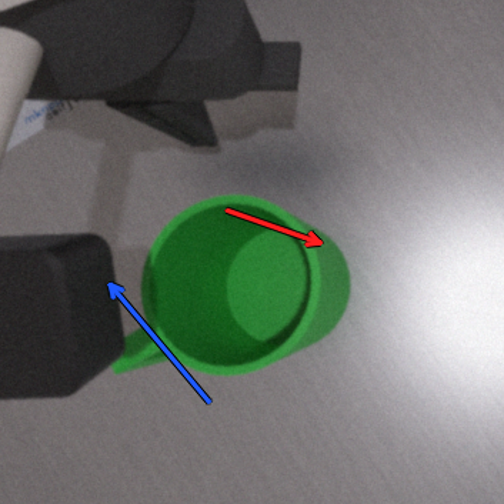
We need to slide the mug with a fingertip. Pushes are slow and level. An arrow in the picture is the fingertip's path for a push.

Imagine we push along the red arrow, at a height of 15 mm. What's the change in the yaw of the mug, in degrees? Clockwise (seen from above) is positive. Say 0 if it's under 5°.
36

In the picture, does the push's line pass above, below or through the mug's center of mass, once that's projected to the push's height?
Above it

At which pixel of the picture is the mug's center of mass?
(255, 291)

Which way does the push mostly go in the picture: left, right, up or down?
right

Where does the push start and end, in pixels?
From (227, 210) to (319, 242)
